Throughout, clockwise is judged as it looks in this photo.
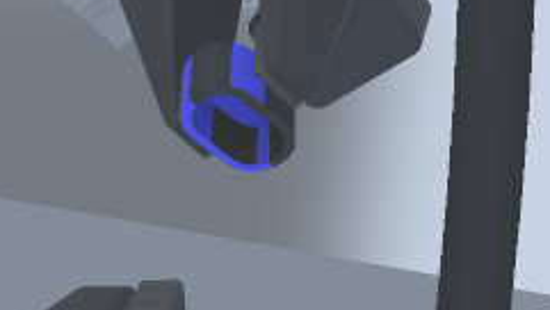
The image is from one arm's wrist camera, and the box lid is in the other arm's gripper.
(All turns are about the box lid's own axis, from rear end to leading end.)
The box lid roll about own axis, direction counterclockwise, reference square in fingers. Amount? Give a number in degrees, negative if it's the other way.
5
